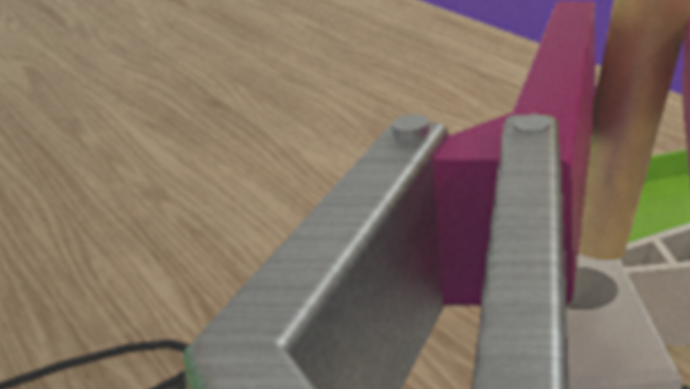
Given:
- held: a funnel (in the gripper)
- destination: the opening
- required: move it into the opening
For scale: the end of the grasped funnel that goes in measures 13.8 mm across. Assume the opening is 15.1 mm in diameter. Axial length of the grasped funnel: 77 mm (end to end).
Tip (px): (595, 246)
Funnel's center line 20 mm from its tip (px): (620, 142)
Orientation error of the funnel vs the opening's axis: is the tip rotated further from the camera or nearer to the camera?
Nearer
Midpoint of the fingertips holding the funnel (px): (639, 54)
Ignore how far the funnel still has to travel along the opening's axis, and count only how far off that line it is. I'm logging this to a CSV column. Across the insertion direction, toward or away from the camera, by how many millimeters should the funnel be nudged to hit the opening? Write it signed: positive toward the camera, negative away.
-1.6
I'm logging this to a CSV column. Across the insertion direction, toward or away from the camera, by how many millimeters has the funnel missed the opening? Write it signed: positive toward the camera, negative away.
1.6
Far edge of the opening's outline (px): (580, 266)
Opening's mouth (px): (578, 287)
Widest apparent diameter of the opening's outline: 81 px
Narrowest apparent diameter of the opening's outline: 44 px
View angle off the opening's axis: 59.2°
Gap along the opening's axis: 0.95 cm
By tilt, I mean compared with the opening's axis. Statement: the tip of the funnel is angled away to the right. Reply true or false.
false
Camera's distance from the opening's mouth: 18.8 cm
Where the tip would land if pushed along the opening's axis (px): (590, 292)
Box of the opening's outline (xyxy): [537, 266, 618, 310]
